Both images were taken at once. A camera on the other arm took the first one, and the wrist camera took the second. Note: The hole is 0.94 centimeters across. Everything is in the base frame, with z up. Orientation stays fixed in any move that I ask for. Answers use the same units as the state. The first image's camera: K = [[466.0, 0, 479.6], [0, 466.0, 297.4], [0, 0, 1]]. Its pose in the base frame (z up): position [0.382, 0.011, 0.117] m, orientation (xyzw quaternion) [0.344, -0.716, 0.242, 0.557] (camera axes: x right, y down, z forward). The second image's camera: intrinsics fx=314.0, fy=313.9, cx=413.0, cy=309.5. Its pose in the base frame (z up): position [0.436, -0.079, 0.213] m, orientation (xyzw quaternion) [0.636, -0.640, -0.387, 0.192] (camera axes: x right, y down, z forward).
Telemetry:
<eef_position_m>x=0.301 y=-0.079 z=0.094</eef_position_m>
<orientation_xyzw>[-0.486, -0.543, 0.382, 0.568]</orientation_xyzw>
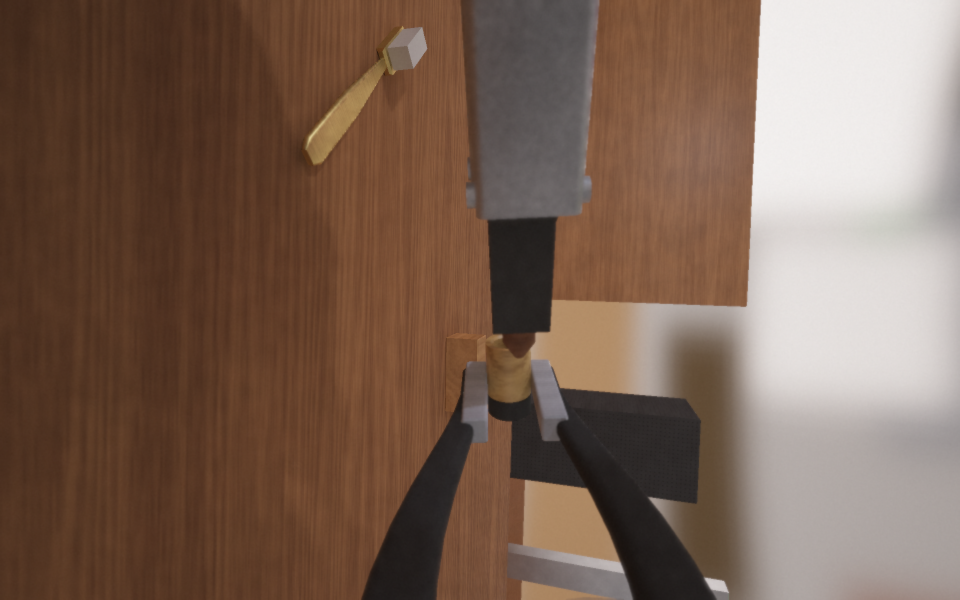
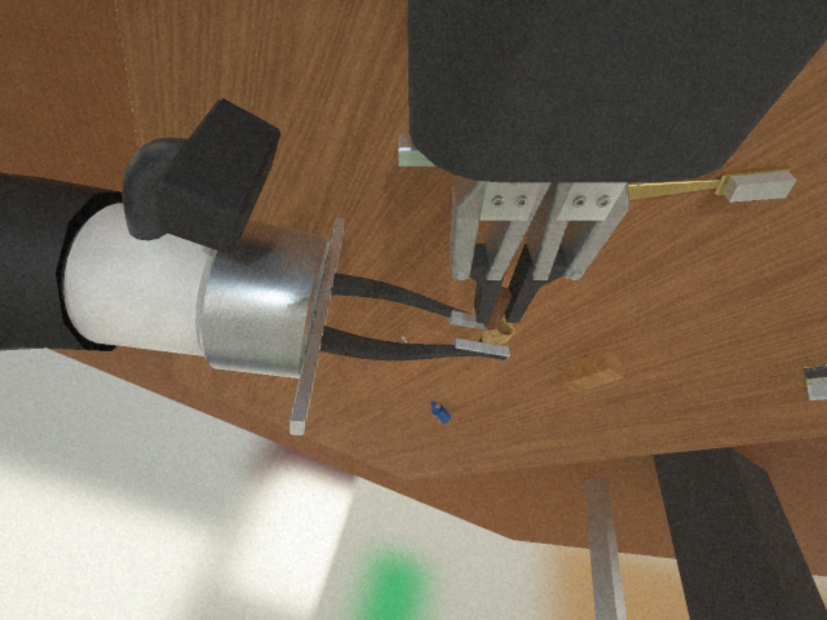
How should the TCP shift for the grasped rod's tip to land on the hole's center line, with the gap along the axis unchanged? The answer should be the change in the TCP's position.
x=-0.004 y=-0.009 z=-0.005
